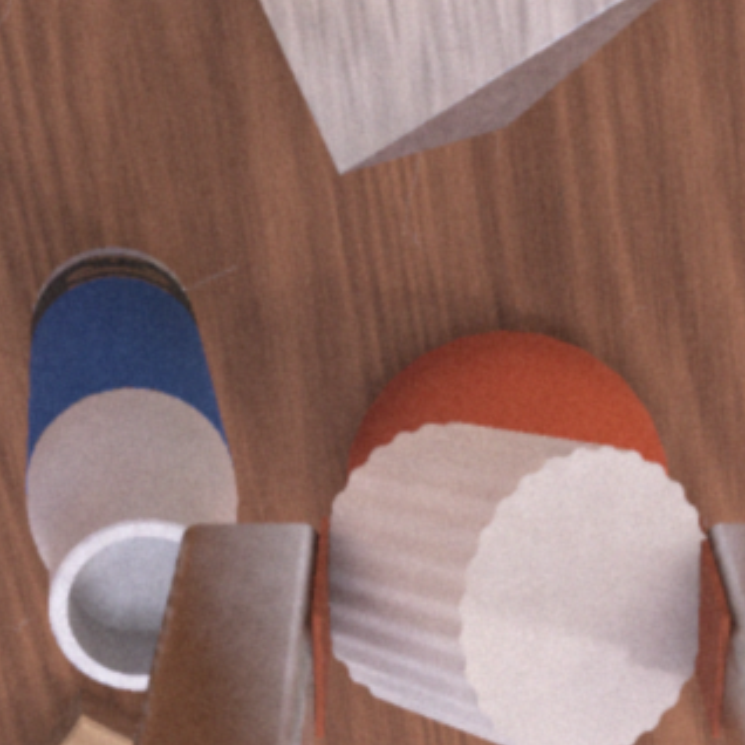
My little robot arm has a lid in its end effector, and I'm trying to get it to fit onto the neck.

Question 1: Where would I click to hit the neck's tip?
(144, 607)
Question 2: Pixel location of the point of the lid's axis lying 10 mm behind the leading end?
(516, 586)
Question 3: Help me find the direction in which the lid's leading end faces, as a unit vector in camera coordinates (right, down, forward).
[-0.55, -0.12, 0.83]
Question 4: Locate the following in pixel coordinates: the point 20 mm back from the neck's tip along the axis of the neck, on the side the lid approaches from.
(155, 704)
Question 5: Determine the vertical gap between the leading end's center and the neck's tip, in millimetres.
34
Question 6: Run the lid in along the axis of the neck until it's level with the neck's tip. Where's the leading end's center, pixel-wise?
(371, 421)
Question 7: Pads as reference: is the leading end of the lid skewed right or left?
left
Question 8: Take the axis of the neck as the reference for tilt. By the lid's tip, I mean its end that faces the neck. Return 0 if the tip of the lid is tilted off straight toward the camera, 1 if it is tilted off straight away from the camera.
1
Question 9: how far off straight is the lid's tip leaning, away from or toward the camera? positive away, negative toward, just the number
+7°
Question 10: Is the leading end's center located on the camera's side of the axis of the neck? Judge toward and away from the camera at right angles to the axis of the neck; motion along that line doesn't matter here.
yes
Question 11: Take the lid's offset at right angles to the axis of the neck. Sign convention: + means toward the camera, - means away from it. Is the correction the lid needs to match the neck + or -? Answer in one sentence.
The correction is -.
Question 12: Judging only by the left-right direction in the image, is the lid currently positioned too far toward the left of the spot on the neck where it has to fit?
No
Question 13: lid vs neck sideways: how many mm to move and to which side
25 mm, left
